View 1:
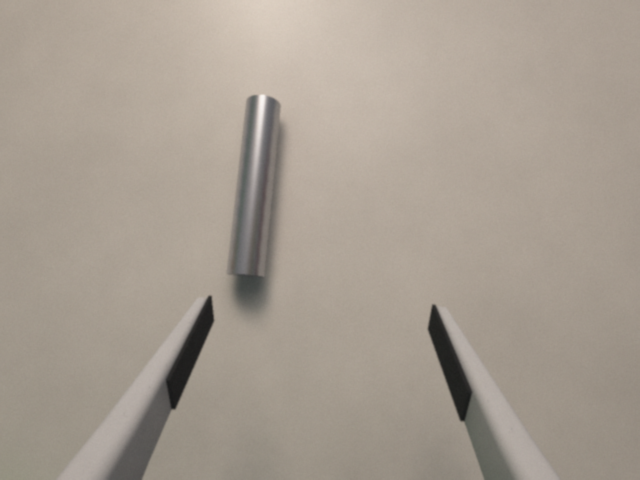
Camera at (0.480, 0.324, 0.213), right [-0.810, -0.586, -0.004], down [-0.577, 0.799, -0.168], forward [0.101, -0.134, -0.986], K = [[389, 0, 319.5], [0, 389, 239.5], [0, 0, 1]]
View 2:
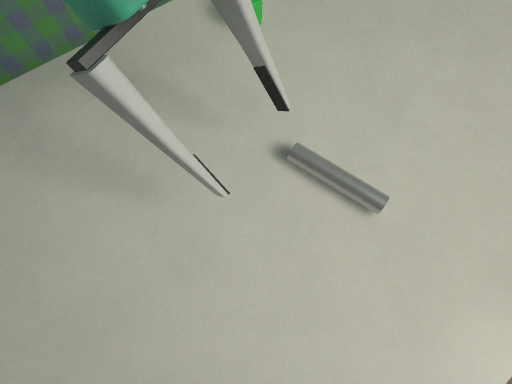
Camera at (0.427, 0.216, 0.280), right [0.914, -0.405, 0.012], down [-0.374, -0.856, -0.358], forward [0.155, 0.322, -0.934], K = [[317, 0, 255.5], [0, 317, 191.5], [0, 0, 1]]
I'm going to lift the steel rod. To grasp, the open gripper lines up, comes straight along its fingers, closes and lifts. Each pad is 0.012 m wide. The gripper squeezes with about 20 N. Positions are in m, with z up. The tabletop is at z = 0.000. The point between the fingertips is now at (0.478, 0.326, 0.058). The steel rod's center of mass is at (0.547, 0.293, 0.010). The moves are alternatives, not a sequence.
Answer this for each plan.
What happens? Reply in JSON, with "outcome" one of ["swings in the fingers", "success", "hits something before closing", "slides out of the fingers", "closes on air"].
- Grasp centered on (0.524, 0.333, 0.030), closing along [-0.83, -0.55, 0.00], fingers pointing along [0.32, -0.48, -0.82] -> {"outcome": "closes on air"}
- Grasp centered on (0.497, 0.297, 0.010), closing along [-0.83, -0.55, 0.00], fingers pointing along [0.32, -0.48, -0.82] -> {"outcome": "hits something before closing"}
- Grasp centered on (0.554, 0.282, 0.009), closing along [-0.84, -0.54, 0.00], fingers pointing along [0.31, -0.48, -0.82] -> {"outcome": "success"}
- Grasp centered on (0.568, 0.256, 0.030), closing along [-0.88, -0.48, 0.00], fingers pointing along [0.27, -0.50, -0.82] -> {"outcome": "closes on air"}
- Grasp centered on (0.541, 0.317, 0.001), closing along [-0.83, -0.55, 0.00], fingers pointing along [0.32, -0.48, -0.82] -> {"outcome": "hits something before closing"}
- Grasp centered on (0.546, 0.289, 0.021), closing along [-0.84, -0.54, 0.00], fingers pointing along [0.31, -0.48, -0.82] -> {"outcome": "slides out of the fingers"}
